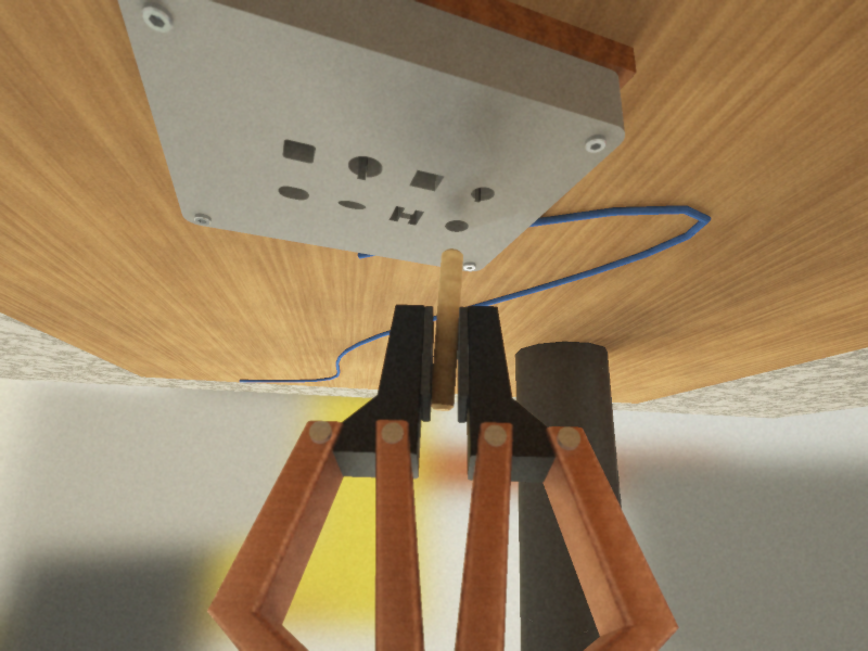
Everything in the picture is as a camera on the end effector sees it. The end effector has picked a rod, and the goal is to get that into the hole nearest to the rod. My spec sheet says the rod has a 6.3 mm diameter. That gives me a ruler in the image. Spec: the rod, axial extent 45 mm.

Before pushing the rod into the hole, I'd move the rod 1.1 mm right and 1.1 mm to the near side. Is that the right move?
Not yet. Tilt the rod's tail end 3 deg right, pivoting on its tip. Then make that move, and slide it straight in.
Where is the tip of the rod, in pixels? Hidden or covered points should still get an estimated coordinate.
(452, 251)
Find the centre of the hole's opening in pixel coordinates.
(456, 226)
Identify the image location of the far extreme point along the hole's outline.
(456, 232)
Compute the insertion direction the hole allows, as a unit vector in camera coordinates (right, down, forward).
[0.03, -0.95, 0.30]
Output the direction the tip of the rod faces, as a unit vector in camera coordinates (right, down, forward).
[0.07, -0.95, 0.29]
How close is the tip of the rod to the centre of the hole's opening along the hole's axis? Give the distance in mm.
7.6 mm
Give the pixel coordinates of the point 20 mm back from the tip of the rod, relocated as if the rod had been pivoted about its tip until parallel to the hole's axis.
(451, 318)
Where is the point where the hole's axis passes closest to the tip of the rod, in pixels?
(456, 250)
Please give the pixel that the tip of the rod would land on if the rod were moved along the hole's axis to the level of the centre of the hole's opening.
(452, 228)
